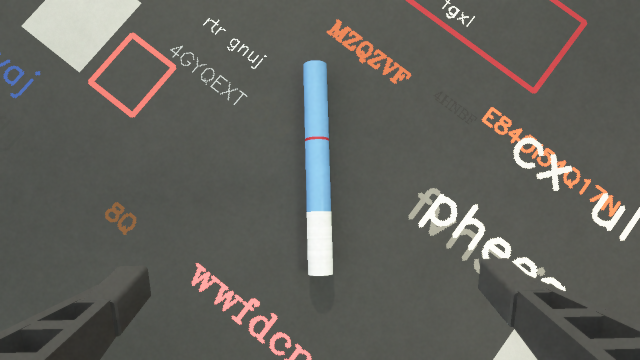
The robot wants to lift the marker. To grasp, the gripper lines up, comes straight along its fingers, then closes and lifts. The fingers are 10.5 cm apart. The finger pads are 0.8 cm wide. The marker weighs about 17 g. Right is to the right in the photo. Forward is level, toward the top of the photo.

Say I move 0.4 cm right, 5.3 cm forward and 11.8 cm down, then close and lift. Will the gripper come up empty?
Yes

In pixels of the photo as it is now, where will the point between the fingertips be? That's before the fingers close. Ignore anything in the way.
[320, 166]
